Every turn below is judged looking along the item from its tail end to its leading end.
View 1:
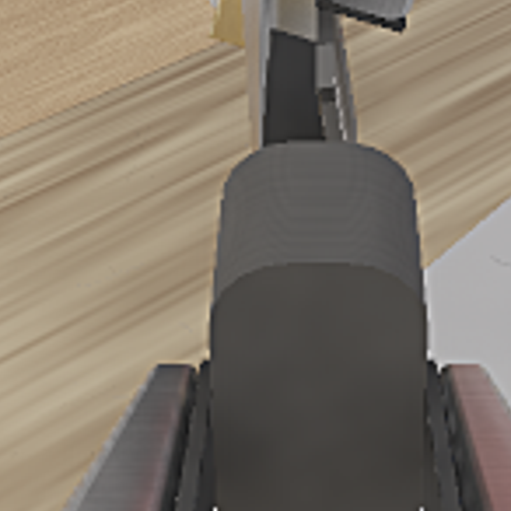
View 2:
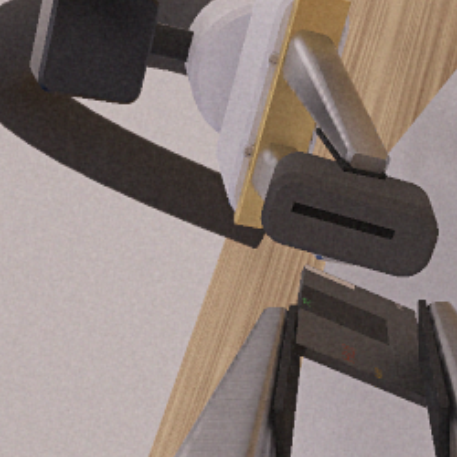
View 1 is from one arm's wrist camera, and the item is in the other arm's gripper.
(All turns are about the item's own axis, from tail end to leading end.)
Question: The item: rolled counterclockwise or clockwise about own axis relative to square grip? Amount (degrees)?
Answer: 27° clockwise
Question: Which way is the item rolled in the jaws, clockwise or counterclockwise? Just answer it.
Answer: Clockwise
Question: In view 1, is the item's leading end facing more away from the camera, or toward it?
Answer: Toward
